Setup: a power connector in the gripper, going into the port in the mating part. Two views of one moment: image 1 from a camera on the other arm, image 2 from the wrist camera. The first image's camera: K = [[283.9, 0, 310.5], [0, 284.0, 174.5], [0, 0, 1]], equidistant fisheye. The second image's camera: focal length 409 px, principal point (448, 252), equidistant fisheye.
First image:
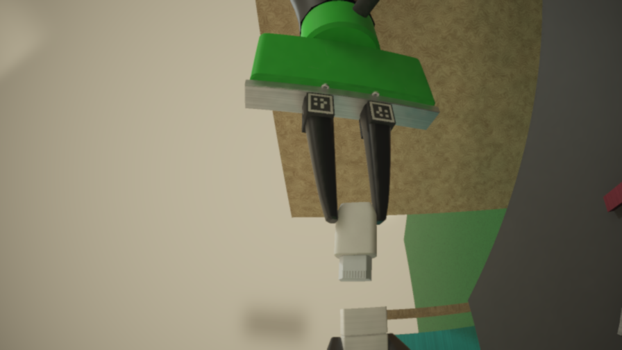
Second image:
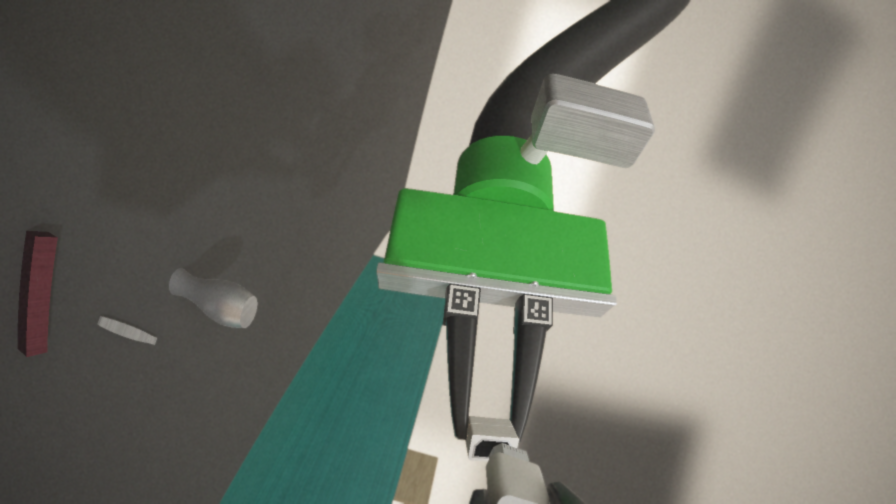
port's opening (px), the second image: (493, 449)
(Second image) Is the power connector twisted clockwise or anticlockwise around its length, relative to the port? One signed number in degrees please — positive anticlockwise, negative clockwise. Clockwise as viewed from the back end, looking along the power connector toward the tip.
-15
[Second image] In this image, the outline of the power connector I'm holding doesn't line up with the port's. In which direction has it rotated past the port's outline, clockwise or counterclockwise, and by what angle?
Clockwise, 15°.
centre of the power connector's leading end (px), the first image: (354, 280)
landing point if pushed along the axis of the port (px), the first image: (355, 308)
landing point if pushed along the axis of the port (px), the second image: (504, 440)
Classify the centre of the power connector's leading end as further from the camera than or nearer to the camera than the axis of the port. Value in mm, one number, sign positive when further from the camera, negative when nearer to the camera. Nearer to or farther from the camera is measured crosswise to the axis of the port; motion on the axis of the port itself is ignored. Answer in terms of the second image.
-2
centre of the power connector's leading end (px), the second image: (510, 454)
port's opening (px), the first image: (362, 308)
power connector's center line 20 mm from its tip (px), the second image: (514, 479)
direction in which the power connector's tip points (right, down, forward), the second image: [0.05, 0.00, 1.00]
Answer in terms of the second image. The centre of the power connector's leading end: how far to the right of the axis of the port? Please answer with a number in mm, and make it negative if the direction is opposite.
6
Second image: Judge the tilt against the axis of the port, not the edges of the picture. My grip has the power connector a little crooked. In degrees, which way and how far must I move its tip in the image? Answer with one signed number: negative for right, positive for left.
5°
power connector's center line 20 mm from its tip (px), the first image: (355, 241)
